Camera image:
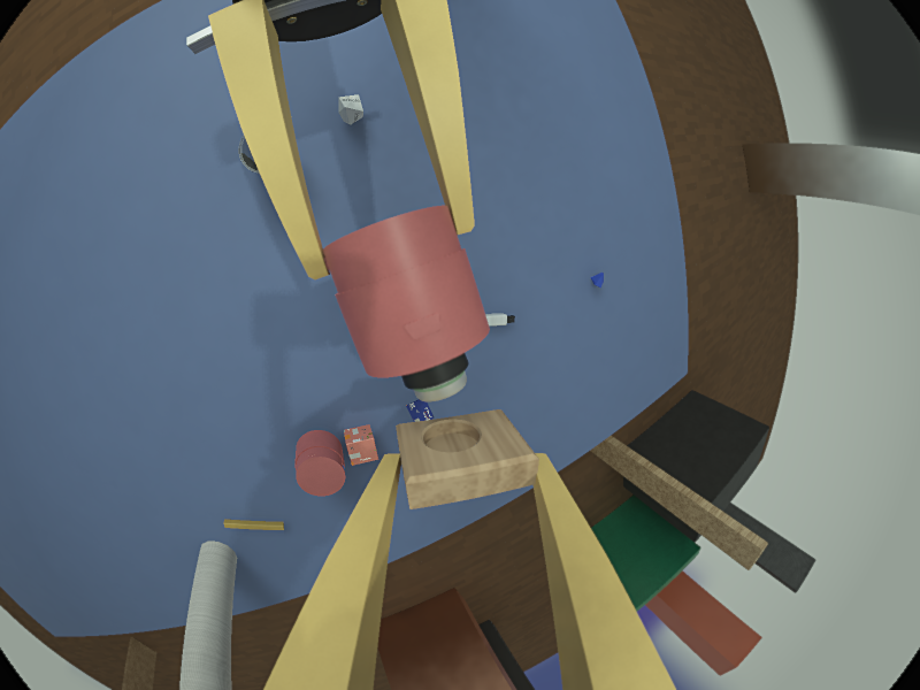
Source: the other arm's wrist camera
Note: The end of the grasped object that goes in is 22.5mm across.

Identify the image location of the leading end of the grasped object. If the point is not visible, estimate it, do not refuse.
(442, 388)
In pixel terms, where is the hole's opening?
(451, 434)
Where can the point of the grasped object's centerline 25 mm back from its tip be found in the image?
(421, 333)
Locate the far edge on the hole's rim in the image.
(450, 420)
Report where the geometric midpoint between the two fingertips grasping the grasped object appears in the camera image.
(393, 253)
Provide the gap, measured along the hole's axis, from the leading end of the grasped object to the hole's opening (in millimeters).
25
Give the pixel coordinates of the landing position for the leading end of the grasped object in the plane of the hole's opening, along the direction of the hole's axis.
(444, 437)
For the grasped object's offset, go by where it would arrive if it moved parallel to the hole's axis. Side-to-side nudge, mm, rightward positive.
3 mm
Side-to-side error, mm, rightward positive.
-3 mm
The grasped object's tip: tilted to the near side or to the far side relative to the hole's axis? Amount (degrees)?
1.5° to the near side
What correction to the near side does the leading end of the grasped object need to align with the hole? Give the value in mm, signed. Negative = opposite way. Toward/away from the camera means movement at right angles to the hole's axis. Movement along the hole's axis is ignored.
-2
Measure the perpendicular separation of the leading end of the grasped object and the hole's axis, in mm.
4
